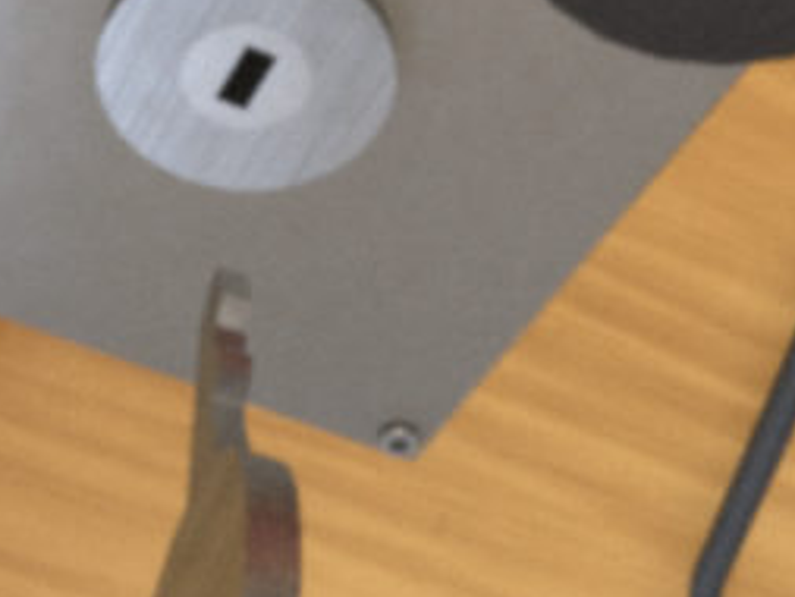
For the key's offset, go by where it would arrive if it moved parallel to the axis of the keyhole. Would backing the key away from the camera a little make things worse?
Yes
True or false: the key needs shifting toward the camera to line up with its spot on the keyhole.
True
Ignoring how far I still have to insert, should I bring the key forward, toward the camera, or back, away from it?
I should bring it forward.
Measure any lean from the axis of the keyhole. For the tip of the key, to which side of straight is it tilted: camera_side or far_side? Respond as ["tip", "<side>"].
["tip", "far_side"]
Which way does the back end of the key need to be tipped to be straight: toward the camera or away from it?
The back end needs to be tipped away from the camera.
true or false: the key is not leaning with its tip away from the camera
false
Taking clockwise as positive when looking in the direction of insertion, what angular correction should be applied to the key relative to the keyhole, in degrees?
6°
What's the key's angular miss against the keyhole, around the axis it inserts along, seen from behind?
6 degrees counterclockwise
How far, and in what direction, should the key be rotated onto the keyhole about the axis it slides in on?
6 degrees clockwise
